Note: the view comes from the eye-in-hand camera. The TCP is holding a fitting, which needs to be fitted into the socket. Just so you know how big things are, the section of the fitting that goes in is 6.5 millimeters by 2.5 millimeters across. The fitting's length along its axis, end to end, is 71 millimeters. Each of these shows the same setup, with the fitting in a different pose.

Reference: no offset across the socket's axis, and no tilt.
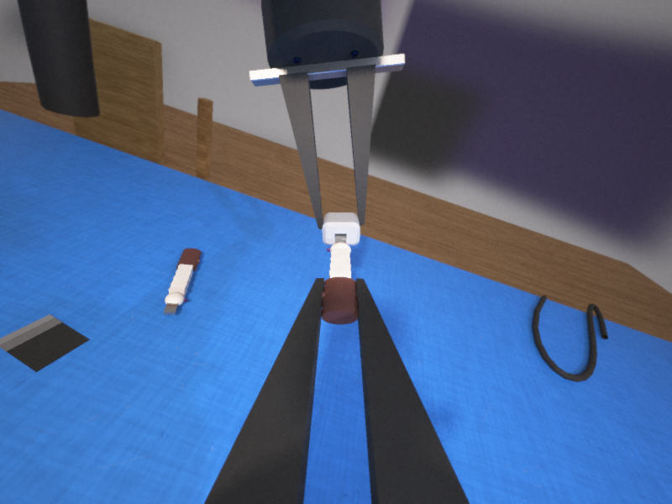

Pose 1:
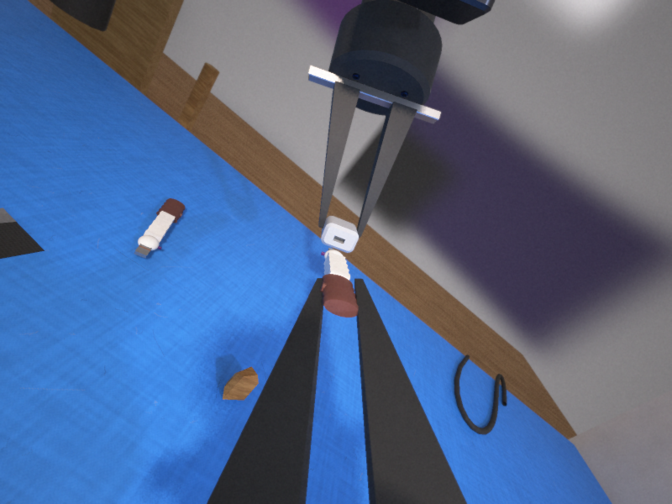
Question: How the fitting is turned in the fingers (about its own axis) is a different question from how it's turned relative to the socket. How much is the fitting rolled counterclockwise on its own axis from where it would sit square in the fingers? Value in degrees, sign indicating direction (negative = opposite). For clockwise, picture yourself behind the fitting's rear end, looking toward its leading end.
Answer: -20

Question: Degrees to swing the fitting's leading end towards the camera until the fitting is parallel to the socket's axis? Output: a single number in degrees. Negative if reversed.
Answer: +4

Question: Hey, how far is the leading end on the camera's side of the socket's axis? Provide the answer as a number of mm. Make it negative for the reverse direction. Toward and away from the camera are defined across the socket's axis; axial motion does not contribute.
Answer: -1.2

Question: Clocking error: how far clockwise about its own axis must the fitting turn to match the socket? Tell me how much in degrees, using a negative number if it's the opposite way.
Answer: +1

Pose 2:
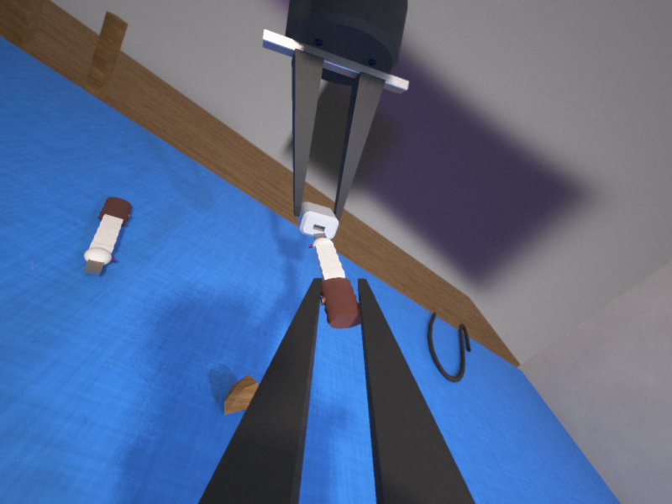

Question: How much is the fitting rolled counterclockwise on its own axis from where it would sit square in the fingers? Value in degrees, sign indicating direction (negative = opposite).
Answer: -1

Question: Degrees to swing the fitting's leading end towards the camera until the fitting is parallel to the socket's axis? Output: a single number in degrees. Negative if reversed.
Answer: -3

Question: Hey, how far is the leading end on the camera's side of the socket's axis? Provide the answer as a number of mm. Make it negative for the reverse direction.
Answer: +1.3

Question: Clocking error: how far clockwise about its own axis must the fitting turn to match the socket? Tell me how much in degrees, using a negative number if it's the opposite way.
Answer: +20

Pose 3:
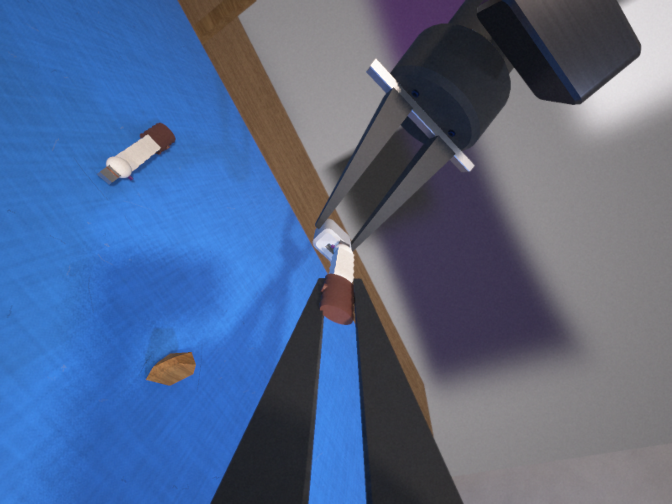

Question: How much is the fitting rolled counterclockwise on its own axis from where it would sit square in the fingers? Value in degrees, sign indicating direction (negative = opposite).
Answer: -29

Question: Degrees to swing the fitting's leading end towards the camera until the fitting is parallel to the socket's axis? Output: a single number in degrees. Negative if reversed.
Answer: +1

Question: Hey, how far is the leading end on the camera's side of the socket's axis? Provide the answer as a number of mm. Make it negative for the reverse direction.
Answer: +4.3

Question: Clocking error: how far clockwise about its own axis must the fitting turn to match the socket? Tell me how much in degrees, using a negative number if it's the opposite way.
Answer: +17
